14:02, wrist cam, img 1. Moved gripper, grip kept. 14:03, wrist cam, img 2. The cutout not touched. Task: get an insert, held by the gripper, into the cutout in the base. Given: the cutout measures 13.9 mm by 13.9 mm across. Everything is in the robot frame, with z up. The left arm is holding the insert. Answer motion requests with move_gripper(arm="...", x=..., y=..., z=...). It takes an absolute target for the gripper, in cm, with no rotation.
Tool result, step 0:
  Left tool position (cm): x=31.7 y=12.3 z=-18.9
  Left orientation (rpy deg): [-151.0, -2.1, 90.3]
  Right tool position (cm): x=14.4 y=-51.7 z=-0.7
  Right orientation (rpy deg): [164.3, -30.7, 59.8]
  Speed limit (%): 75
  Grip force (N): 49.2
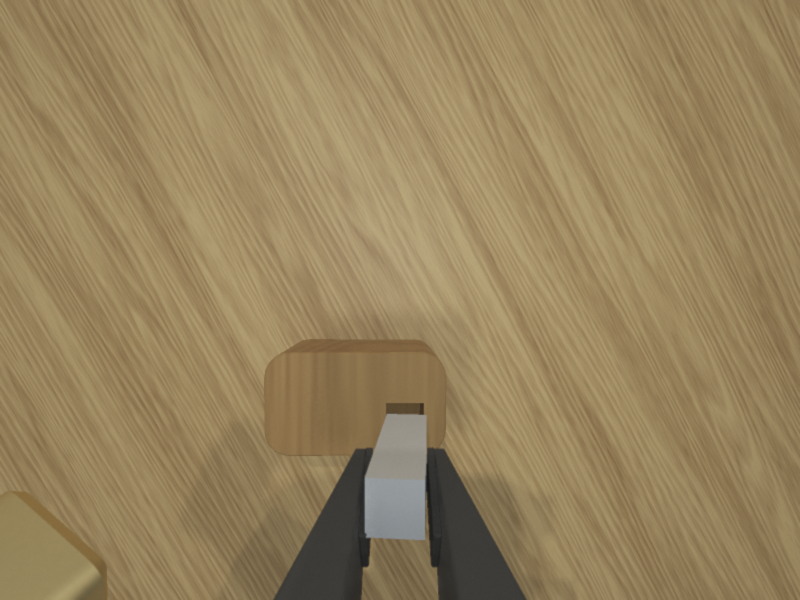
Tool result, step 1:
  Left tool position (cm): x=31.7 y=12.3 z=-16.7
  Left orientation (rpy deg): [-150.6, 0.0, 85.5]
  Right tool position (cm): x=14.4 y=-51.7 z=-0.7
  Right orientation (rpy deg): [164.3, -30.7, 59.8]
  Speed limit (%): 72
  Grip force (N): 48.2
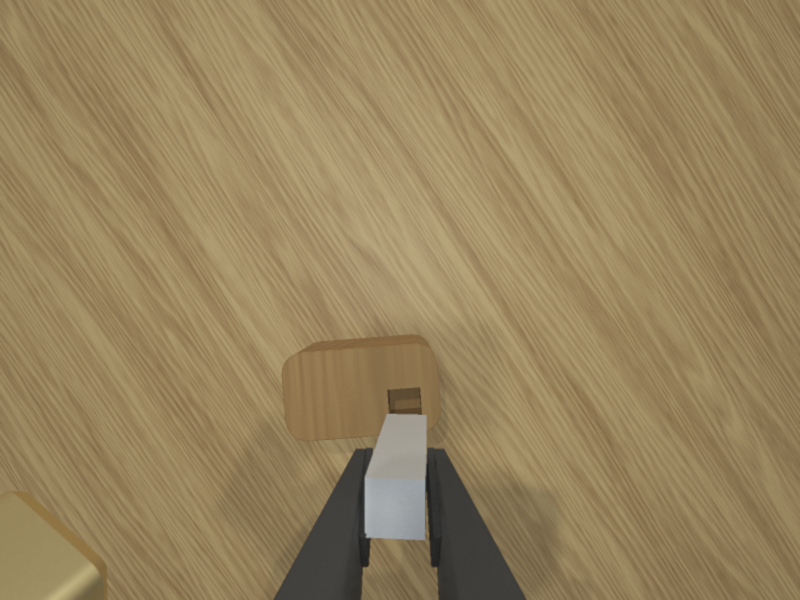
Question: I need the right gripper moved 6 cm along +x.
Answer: move_gripper(arm="right", x=20.4, y=-51.7, z=-0.7)

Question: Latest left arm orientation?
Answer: [-150.6, 0.0, 85.5]
